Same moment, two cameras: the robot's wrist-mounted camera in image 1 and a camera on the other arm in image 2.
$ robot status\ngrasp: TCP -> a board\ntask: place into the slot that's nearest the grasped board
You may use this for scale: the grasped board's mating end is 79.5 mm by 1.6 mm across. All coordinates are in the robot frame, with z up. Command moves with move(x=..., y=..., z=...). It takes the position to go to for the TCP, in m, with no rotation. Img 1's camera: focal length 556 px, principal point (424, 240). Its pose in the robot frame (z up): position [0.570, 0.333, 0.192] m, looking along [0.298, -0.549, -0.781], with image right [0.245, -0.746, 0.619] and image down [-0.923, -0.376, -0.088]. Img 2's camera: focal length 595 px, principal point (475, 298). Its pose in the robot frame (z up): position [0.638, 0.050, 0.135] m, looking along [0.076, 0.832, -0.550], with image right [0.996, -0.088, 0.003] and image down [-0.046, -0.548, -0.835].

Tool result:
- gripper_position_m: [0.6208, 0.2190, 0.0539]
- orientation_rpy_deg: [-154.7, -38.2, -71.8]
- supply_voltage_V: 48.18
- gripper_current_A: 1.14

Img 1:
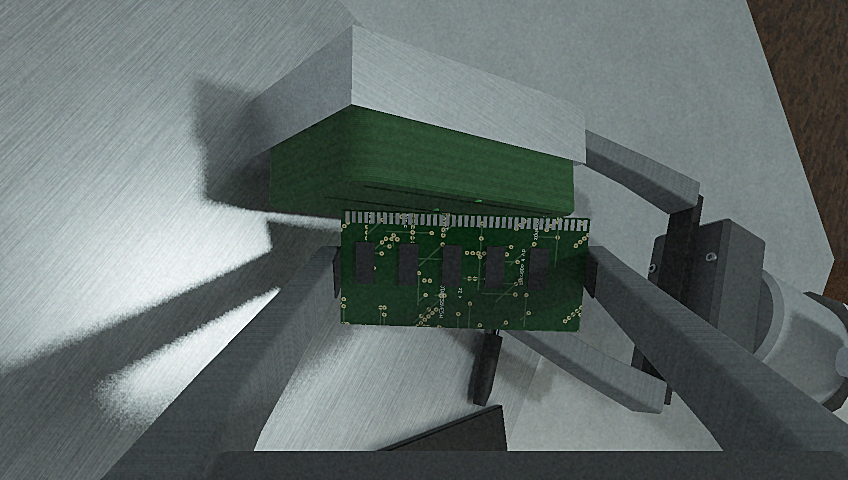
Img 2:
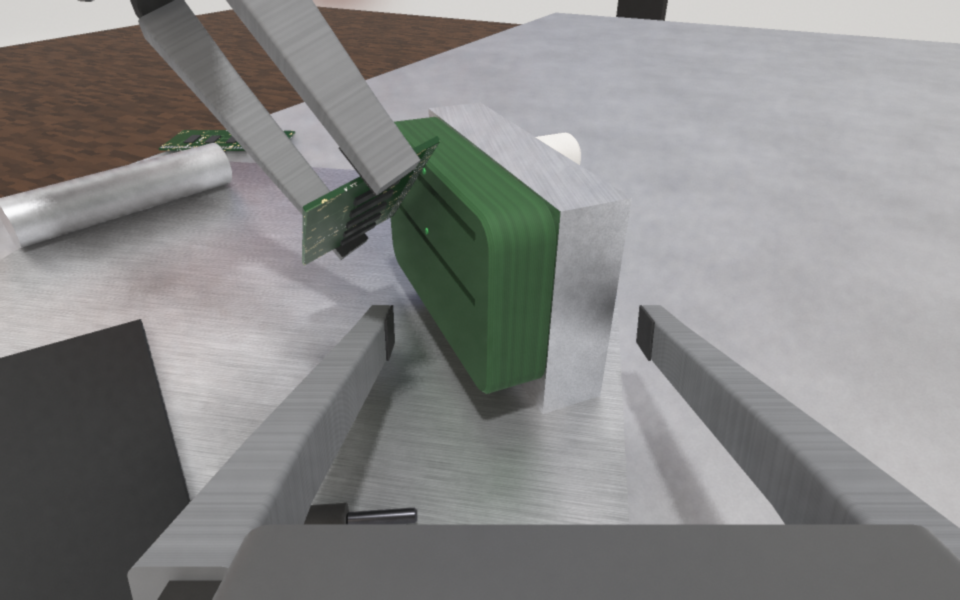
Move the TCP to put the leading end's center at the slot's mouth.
move(x=0.6251, y=0.2188, z=0.0539)
